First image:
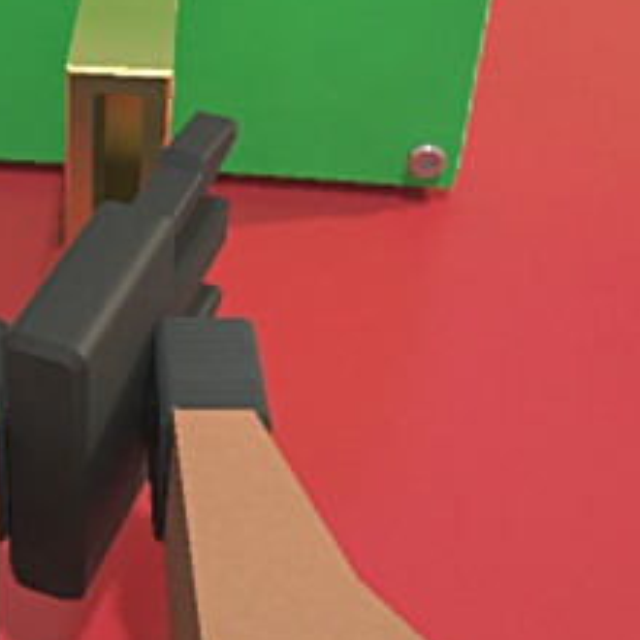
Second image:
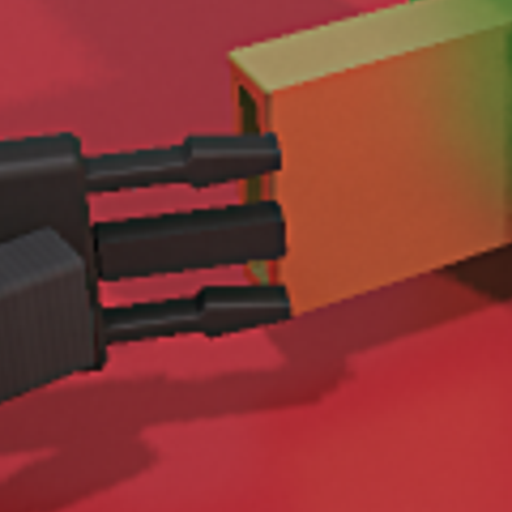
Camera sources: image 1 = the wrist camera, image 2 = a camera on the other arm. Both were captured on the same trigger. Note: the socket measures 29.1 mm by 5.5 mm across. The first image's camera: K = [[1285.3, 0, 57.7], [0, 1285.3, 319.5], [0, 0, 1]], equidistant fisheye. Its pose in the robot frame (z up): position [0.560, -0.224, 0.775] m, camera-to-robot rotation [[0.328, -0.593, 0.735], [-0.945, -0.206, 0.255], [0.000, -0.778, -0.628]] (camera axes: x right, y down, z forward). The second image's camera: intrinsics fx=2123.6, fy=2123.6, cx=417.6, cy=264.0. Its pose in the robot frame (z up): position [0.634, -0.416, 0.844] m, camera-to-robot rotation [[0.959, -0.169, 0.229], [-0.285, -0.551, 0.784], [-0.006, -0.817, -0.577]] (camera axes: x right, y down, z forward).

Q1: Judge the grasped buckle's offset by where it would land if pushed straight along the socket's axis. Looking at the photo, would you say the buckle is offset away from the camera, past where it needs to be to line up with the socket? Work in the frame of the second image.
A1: No
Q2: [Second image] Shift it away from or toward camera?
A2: Away
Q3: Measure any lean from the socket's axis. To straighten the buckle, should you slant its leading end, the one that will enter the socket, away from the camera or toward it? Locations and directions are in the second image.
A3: away
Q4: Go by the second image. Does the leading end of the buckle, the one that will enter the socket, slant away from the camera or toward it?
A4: toward
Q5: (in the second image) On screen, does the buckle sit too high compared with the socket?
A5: No
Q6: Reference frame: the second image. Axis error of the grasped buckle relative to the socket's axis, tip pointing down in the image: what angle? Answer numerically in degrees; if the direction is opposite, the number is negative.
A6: 10
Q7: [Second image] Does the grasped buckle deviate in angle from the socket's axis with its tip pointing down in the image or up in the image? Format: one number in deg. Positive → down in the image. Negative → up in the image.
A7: 10
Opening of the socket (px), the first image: [115, 205]
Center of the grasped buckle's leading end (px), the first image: [209, 212]
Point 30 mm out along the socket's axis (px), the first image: [93, 378]
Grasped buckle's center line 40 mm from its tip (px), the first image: [67, 442]
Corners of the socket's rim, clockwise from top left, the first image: [92, 92], [143, 95], [134, 306], [89, 303]
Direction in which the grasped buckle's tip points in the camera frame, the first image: [0.40, -0.58, 0.70]
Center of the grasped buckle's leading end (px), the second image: [283, 228]
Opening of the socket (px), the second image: [253, 189]
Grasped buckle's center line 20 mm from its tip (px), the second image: [124, 249]
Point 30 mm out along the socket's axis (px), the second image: [35, 256]
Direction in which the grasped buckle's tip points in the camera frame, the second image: [0.98, -0.13, 0.16]
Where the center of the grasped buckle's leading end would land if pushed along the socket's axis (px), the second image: [291, 226]
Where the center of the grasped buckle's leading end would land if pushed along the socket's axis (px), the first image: [209, 207]
